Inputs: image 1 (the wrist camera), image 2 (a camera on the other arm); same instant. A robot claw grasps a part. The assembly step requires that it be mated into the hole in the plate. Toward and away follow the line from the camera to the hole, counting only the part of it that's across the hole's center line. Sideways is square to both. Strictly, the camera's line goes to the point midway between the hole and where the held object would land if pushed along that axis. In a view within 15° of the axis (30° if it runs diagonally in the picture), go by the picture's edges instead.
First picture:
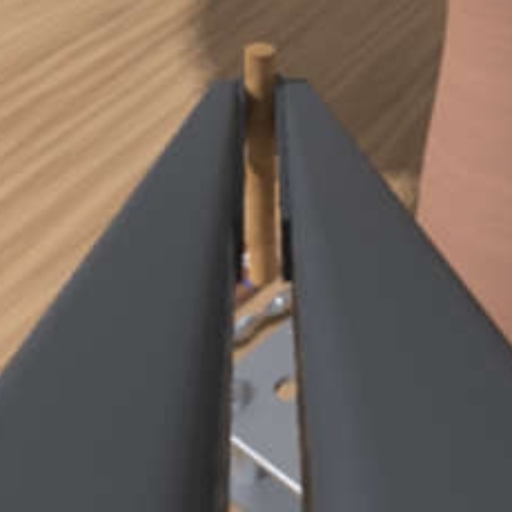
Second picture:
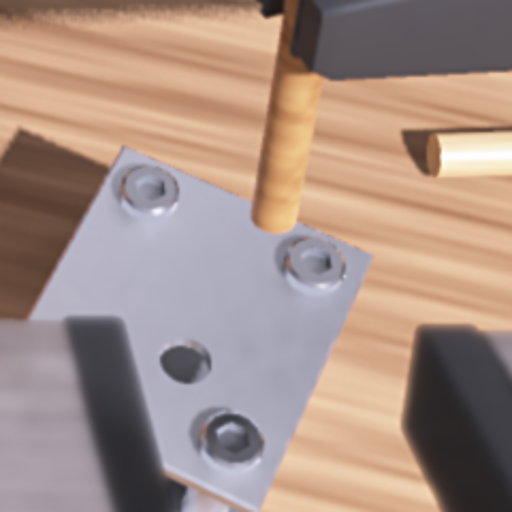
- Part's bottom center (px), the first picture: (262, 277)
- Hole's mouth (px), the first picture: (289, 386)
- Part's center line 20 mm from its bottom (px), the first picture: (261, 167)
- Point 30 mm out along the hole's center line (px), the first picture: (258, 243)
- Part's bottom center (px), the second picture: (273, 216)
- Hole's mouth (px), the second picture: (185, 360)
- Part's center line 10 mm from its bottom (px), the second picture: (285, 146)
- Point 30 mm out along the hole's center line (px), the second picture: (235, 215)
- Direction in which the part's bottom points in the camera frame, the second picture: [0.06, 0.69, 0.72]
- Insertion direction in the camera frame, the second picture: [0.00, 0.56, 0.83]
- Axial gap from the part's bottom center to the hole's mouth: 27.0 mm
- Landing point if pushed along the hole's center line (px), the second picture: (224, 346)
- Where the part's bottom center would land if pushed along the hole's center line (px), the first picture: (292, 407)

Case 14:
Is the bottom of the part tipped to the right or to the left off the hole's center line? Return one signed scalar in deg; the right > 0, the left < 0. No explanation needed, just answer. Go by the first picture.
-10

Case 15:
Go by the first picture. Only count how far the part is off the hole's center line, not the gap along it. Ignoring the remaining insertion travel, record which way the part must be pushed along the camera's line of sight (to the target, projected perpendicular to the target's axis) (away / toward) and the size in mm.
Away, 4.7 mm

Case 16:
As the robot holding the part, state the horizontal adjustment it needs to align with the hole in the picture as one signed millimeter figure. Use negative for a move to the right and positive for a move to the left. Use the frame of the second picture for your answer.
+3.3 mm

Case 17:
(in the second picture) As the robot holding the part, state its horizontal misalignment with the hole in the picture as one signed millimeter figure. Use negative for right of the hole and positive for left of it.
-3.3 mm
